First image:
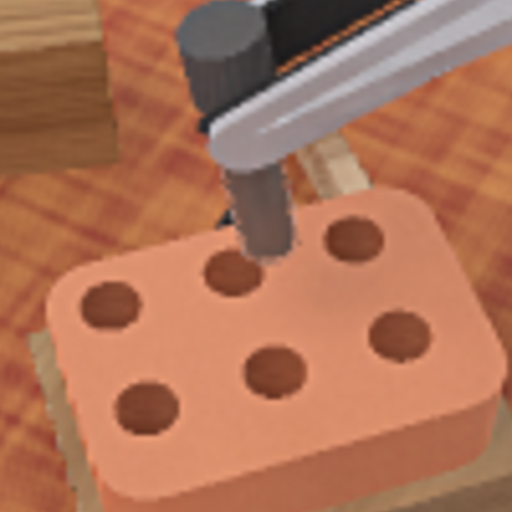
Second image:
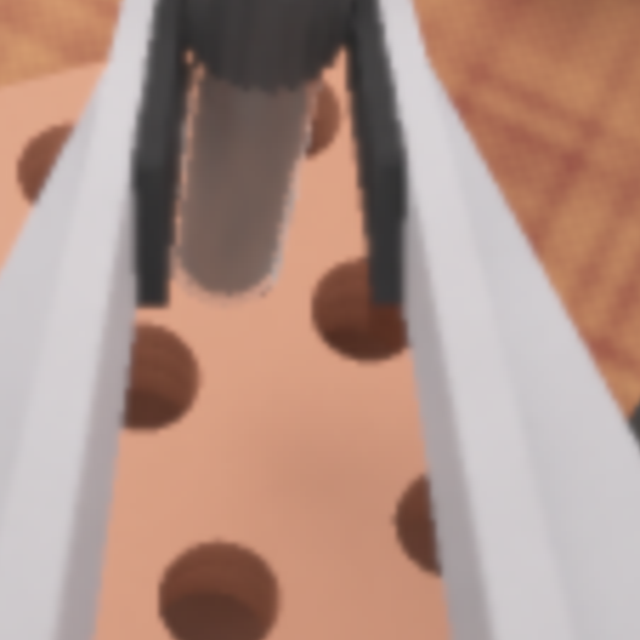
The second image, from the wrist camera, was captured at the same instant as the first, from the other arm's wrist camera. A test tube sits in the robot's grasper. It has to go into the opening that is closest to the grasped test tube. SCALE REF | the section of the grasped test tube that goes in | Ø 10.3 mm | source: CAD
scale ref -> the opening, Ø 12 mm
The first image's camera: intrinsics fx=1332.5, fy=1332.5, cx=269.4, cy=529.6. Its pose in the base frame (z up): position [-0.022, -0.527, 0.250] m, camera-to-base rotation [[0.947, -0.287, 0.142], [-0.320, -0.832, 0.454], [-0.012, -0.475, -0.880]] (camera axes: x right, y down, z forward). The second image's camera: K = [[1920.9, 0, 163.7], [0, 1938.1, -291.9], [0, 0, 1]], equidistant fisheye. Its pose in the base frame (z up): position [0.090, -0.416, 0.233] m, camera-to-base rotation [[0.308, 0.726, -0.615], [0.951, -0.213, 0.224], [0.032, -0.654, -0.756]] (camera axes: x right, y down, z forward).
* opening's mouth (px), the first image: (275, 371)
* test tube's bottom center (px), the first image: (270, 244)
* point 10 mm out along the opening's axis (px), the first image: (274, 339)
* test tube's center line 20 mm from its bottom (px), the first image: (250, 157)
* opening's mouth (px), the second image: (141, 377)
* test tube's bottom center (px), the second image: (223, 263)
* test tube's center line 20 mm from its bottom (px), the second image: (246, 130)
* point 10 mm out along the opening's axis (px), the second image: (143, 340)
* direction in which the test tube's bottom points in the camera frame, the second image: [-0.07, 0.76, 0.65]
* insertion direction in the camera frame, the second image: [-0.03, 0.65, 0.76]
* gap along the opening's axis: 27 mm
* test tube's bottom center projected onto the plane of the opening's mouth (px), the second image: (207, 373)
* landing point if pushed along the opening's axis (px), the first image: (272, 342)
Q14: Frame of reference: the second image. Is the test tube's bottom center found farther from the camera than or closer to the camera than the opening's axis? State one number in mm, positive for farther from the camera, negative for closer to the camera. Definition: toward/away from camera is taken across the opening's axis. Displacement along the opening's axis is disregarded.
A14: +1
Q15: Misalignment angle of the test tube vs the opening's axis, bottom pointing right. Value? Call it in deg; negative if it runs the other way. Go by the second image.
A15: -1
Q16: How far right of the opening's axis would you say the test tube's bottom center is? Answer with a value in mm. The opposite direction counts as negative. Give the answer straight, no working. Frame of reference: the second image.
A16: +7
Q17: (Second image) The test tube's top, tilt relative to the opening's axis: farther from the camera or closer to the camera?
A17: farther
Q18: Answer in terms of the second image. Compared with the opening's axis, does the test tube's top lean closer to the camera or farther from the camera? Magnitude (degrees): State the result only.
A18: 9° farther
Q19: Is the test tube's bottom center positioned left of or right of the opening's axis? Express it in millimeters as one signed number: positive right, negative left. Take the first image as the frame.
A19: 0
